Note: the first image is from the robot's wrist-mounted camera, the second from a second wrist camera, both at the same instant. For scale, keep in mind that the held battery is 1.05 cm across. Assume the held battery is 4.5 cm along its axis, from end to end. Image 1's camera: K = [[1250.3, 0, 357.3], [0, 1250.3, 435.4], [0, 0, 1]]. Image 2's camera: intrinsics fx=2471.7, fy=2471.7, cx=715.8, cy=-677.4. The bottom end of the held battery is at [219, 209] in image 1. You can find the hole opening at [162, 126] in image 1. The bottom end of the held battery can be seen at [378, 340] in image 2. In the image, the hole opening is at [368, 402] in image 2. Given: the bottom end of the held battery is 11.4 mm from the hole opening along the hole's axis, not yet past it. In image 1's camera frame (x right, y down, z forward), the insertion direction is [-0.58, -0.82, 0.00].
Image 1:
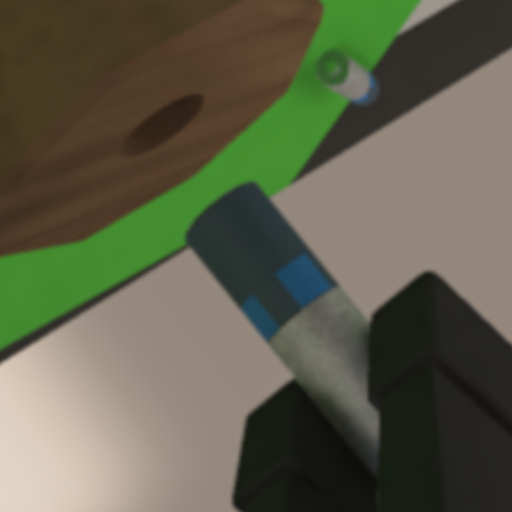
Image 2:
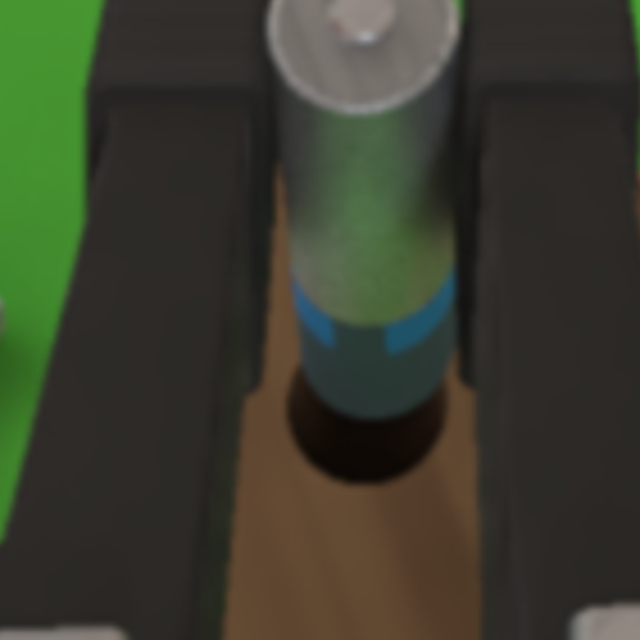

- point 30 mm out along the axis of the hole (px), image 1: [315, 342]
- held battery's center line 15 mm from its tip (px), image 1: [302, 312]
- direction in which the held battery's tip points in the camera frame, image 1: [-0.63, -0.78, 0.02]
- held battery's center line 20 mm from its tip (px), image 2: [371, 211]
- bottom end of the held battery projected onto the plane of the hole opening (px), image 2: [370, 404]
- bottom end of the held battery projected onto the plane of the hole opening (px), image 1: [160, 127]
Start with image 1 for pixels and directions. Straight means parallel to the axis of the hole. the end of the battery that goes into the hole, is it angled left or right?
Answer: left
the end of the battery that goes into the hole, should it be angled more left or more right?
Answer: right
